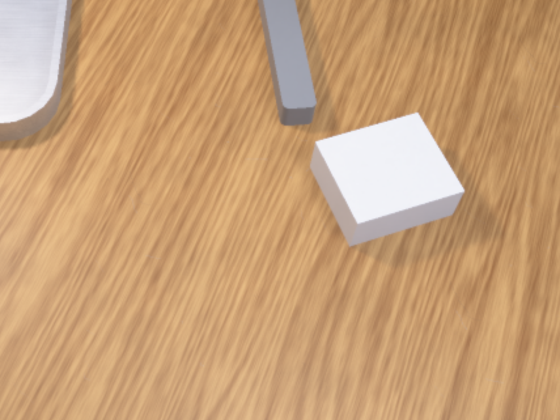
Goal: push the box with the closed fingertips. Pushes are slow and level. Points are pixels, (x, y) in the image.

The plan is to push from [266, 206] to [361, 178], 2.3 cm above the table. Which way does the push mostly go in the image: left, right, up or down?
right

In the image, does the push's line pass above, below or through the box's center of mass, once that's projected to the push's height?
Through it

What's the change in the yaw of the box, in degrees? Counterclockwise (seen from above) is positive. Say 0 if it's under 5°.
0
